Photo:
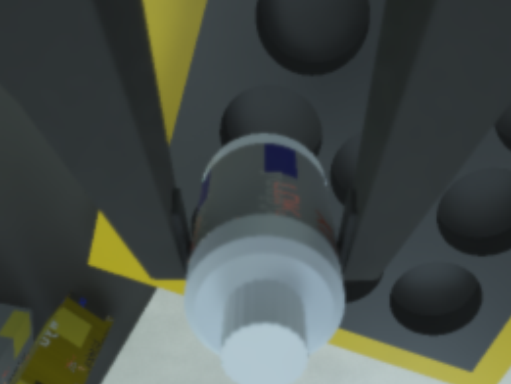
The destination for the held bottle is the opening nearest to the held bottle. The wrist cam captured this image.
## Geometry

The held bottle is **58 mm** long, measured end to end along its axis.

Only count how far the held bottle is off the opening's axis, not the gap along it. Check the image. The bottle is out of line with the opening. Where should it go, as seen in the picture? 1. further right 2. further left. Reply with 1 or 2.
2

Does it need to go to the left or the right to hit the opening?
left

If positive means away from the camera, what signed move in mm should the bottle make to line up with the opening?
+7 mm

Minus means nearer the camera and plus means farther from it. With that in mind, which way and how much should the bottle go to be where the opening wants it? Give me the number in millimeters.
+7 mm

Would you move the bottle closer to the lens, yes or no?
No

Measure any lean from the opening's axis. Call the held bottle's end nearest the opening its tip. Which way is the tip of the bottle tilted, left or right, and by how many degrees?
Left, 6.3 degrees

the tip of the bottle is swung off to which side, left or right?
left

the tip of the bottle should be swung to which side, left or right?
right

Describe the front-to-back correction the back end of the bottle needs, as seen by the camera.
Leaning away from the camera

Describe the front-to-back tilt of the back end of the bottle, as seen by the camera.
Leaning toward the camera

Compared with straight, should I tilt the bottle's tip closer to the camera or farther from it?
Closer to the camera.
